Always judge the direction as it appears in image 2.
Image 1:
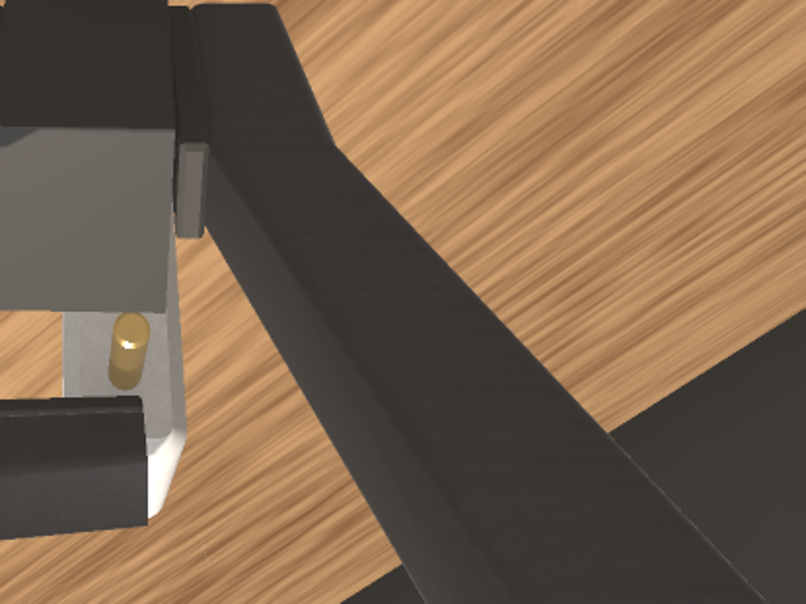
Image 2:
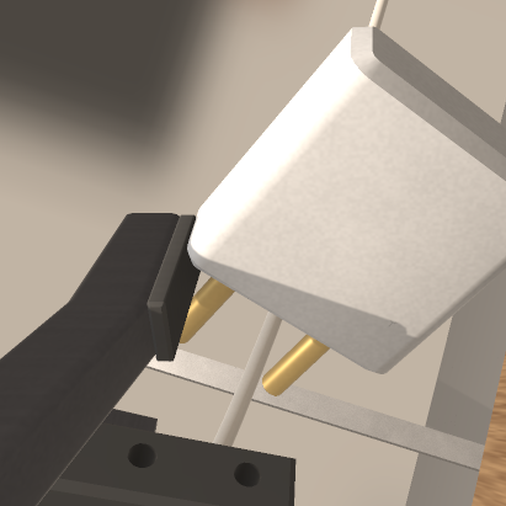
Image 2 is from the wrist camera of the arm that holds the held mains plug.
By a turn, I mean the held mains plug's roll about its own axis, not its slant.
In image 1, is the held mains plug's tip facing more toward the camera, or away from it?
Toward

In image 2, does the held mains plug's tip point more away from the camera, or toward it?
Away

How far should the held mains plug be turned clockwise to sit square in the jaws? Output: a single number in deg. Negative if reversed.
-0.7
